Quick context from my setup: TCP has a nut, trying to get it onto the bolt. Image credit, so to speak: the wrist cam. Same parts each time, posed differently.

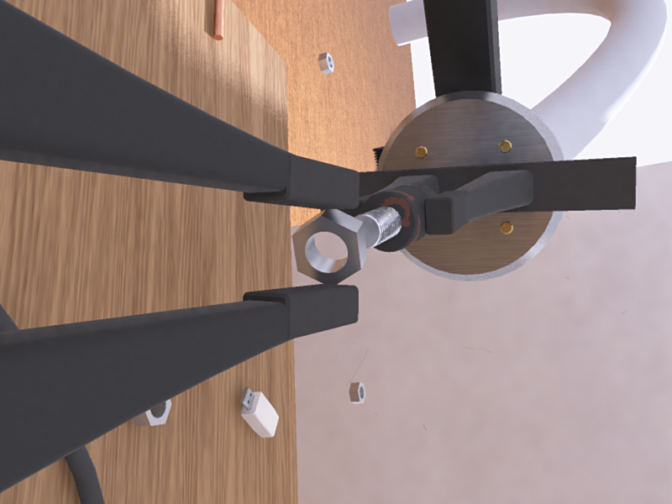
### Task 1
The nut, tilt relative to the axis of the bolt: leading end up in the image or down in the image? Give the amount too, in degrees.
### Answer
Up, 13°

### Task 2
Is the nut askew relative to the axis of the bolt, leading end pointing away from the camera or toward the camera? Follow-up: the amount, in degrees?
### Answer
Away, 4°

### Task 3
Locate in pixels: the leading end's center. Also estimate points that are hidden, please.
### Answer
[334, 240]

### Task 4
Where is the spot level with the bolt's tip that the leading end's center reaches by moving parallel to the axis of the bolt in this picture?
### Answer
[354, 232]

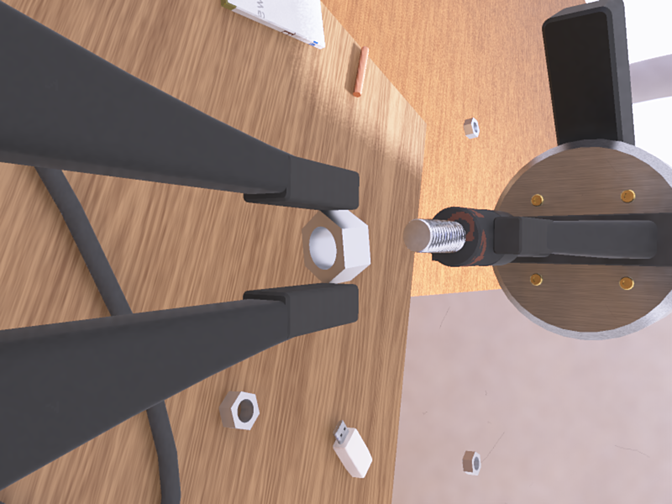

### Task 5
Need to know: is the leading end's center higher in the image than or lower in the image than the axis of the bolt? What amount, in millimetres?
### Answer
Lower, 2.1 mm

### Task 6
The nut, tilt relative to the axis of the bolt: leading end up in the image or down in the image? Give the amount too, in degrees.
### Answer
Up, 7°

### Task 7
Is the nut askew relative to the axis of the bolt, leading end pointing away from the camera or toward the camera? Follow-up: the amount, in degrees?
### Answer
Toward, 11°

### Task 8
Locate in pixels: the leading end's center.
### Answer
[348, 244]

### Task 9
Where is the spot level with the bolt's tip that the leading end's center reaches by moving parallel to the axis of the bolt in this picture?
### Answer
[404, 244]

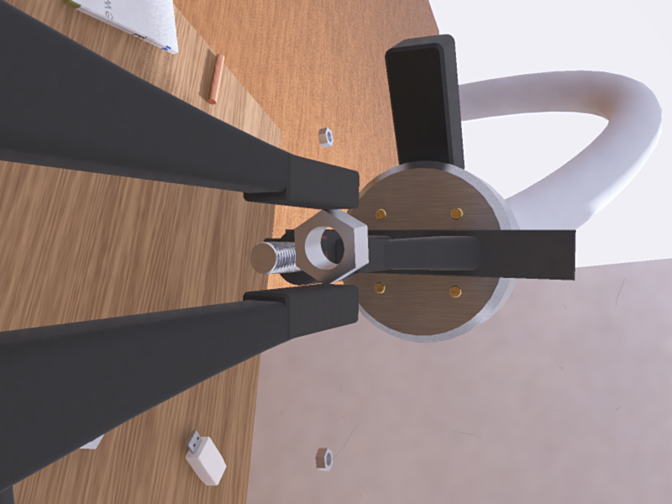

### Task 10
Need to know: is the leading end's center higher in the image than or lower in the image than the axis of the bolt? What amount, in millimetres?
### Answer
Higher, 2.8 mm

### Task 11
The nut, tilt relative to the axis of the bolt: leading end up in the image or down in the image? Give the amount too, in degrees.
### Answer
Up, 7°

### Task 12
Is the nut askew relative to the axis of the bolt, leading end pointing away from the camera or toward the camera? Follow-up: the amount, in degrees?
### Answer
0°

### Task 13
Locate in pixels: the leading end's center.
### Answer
[339, 243]

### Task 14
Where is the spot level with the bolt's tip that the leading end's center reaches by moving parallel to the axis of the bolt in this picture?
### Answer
[359, 244]

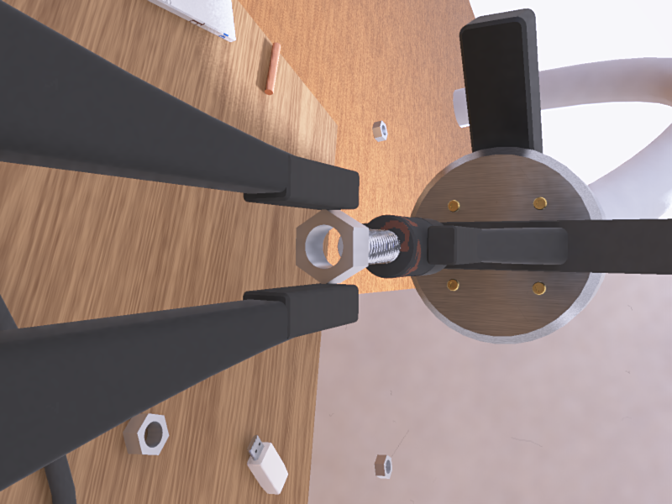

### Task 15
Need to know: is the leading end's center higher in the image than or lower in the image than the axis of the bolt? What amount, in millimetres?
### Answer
0.0 mm

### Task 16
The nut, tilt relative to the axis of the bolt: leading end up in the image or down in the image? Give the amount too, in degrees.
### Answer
0°

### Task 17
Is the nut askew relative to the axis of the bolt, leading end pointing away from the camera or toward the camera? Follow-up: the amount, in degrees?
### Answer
0°

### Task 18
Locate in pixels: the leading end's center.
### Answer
[340, 246]

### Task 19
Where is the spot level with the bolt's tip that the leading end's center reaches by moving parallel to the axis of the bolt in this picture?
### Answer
[352, 246]

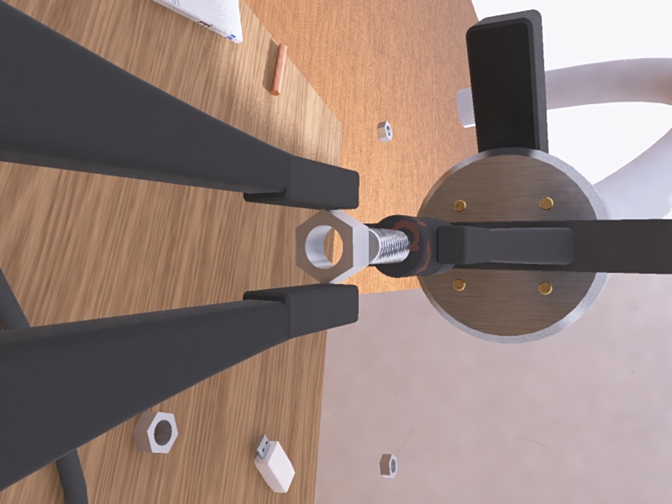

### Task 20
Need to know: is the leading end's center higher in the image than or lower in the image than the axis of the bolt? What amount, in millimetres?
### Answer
0.0 mm

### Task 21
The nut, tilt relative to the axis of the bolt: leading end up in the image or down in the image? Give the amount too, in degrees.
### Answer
Up, 2°

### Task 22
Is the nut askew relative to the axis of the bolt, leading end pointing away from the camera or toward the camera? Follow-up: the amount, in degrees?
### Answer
Toward, 1°

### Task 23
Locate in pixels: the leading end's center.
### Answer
[341, 245]

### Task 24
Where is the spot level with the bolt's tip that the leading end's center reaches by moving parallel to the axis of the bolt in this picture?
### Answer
[358, 246]

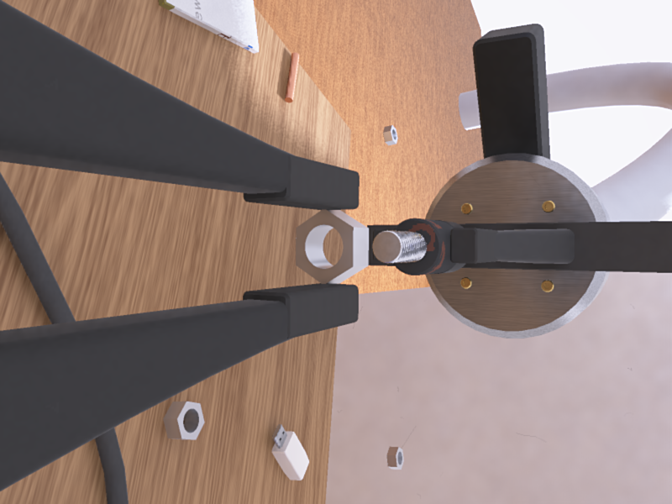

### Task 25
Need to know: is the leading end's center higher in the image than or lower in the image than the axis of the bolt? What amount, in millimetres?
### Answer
0.0 mm

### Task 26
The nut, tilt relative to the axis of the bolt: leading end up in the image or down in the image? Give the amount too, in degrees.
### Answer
0°

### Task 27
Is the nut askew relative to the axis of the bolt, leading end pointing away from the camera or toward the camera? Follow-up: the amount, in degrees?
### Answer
0°

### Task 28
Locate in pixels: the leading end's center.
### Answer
[340, 246]

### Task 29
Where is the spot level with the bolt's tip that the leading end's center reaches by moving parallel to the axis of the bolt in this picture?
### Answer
[386, 246]
